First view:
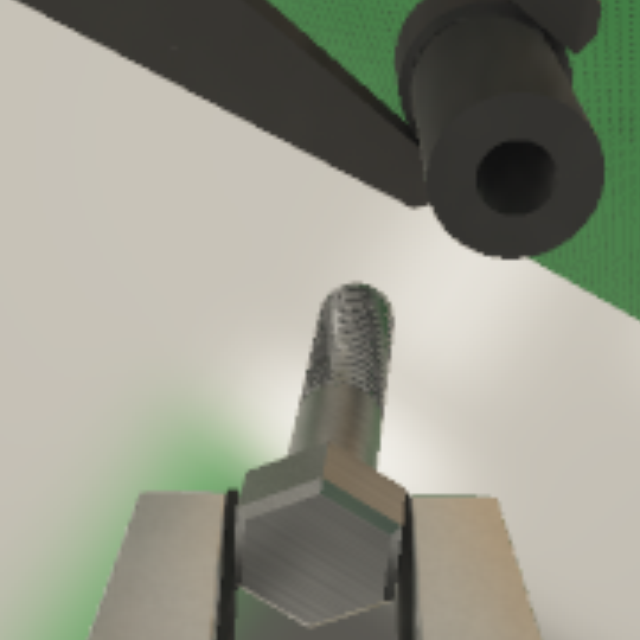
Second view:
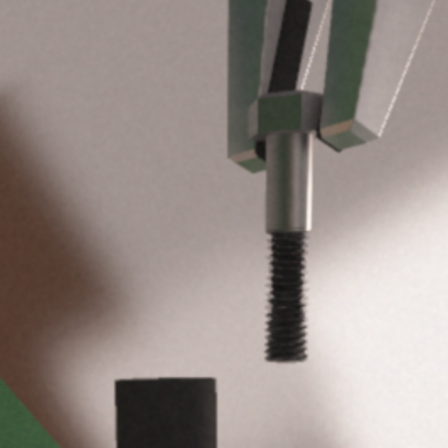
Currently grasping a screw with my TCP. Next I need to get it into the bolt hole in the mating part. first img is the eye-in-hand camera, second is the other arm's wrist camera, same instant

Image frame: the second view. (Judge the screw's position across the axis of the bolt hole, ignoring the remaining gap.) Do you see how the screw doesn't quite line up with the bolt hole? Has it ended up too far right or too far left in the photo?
It's ended up too far right.

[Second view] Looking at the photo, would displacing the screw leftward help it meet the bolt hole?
Yes

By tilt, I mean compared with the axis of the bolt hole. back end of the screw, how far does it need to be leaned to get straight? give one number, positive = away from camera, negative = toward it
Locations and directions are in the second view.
+6°

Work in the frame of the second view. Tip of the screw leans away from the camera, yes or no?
Yes

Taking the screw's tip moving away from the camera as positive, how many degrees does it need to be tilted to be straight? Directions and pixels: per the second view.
-6°

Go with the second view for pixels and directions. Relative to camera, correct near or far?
Far

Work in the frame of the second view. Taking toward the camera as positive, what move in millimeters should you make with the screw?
-2 mm
